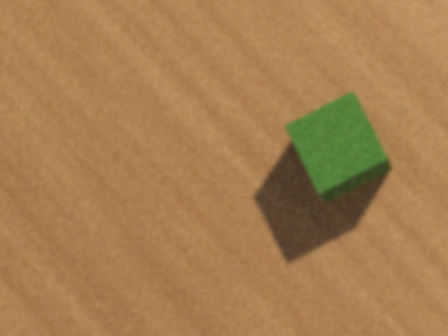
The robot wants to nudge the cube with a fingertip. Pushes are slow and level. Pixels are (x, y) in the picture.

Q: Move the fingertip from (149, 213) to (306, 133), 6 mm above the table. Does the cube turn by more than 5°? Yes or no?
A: Yes
